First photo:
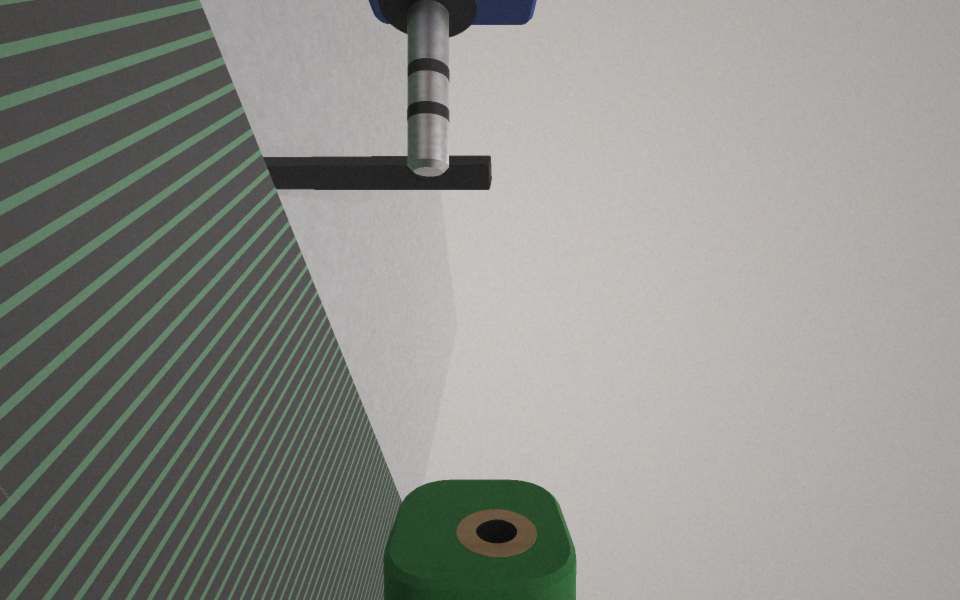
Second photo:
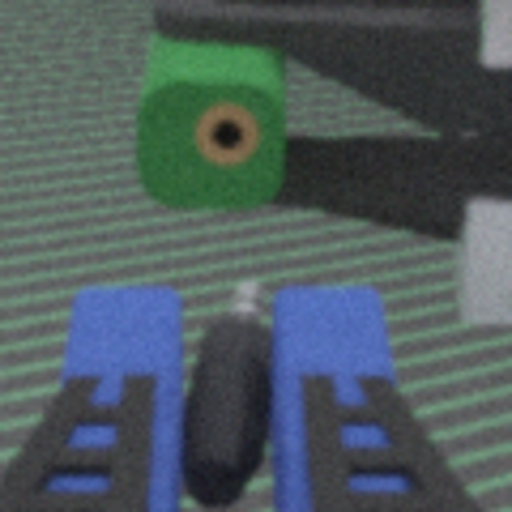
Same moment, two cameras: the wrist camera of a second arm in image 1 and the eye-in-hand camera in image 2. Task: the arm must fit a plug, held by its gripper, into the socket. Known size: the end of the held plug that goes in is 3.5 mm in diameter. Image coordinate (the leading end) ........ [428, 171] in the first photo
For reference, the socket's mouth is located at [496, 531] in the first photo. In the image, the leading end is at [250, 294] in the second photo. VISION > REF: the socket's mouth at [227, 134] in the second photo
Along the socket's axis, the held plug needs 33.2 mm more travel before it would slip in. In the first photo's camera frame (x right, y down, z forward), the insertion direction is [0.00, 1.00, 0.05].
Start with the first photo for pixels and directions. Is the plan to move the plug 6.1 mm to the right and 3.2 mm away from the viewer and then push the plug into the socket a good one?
Not yet. Tilt the plug's tail end 4° toward the viewer, pivoting on its leading end. Then make that move, and push it straight in.
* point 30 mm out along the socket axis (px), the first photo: [497, 216]
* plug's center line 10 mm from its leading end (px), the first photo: [428, 55]
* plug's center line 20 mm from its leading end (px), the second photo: [233, 380]
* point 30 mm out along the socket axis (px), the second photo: [220, 231]
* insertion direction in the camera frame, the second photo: [0.03, -0.47, 0.88]
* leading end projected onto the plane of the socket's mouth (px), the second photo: [253, 180]
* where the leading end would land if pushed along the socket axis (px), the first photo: [430, 554]
